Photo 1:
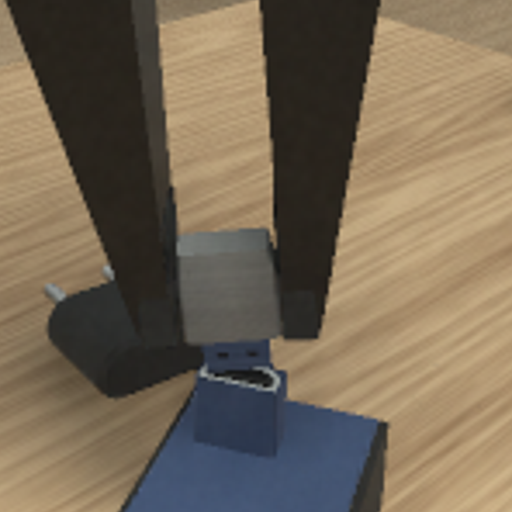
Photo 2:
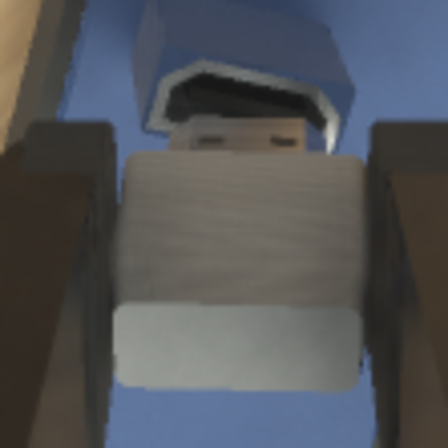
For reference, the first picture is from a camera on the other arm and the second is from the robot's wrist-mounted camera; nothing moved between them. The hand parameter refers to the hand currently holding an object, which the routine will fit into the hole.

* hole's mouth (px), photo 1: (241, 374)
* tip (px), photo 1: (239, 363)
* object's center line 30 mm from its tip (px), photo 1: (223, 245)
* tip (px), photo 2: (248, 138)
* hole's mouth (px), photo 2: (248, 110)
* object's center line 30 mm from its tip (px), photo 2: (237, 340)
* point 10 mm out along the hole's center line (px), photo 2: (261, 155)
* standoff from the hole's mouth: 3 mm
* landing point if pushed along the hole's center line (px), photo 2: (244, 123)
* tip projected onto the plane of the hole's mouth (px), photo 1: (239, 377)
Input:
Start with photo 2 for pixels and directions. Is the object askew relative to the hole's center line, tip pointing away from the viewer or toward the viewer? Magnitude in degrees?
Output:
toward, 4.4°
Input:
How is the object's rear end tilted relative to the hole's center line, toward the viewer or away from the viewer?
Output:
away
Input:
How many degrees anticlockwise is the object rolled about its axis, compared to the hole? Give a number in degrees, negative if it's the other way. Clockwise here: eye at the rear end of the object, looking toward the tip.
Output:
15.8
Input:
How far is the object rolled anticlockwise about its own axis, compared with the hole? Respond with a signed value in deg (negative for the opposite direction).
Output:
15.8
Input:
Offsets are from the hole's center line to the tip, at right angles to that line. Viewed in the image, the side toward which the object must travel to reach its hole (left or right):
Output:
Right
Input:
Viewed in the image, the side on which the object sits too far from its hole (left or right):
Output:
Left
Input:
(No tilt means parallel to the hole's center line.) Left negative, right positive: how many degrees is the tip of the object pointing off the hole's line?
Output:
9.4°
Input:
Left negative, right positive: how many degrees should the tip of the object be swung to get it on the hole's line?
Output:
-9.4°
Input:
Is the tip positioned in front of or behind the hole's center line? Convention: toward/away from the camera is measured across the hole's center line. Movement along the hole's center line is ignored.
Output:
behind
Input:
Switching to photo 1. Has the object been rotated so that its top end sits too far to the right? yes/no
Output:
no
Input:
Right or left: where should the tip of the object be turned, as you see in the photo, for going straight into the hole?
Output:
left
